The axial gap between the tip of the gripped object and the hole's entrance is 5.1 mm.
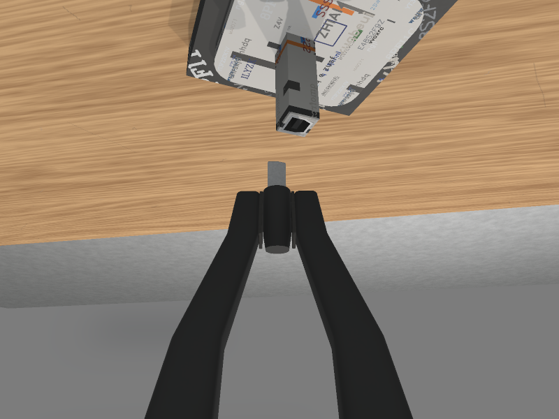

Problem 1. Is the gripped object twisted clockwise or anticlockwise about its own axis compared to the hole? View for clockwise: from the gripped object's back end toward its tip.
Anticlockwise

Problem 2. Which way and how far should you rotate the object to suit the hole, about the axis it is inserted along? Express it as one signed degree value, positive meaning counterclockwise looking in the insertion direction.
-21.8°

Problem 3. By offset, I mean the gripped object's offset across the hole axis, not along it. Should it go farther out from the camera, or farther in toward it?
Farther in toward the camera, 21.2 mm.

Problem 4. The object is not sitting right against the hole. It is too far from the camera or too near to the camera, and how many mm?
Too far from the camera, by 21.2 mm.

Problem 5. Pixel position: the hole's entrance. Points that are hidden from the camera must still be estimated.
(297, 125)

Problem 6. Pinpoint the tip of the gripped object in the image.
(276, 165)

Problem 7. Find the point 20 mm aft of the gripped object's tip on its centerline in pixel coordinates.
(277, 210)

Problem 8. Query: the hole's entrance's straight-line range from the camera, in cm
14.8 cm

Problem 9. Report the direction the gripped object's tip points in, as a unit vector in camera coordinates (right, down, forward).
[-0.01, -0.93, 0.37]

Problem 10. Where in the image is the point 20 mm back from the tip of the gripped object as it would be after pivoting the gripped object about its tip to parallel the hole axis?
(277, 209)

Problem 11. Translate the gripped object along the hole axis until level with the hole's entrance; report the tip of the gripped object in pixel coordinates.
(276, 155)
